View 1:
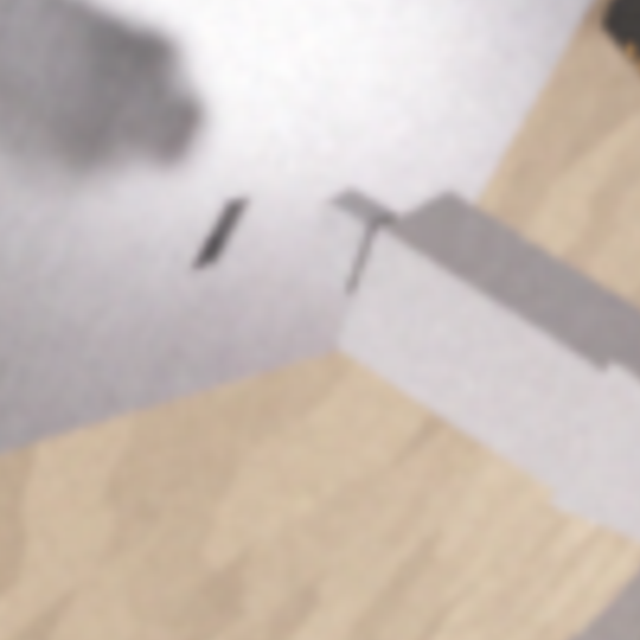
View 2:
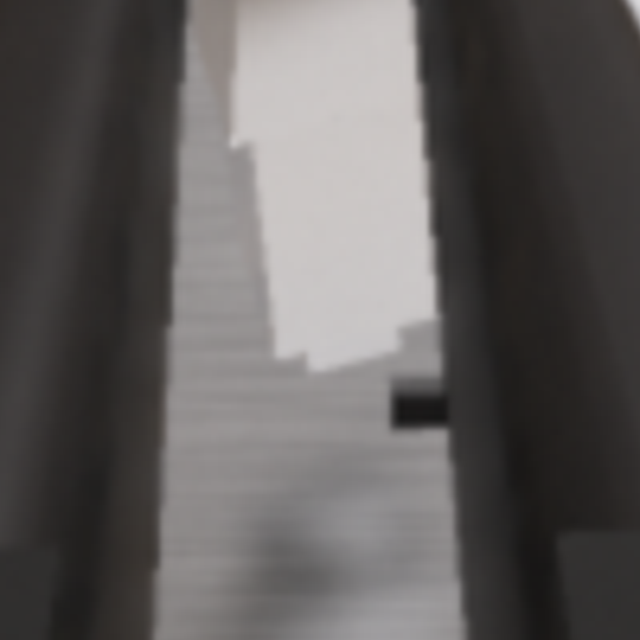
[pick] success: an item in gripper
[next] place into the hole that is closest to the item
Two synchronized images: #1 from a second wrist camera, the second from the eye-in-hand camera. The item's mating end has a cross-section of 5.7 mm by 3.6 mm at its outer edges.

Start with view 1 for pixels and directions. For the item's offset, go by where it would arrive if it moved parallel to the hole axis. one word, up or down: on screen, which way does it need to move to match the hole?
down

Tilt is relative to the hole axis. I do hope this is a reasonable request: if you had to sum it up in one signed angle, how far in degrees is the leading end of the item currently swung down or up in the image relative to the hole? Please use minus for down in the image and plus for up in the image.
-3.1°

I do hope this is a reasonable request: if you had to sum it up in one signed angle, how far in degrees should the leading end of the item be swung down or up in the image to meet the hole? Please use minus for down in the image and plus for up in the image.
+3.1°

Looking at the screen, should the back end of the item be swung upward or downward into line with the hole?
downward

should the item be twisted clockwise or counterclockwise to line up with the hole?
clockwise

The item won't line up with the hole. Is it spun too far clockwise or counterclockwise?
It's spun 14.7° too far counterclockwise.

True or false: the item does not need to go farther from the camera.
False
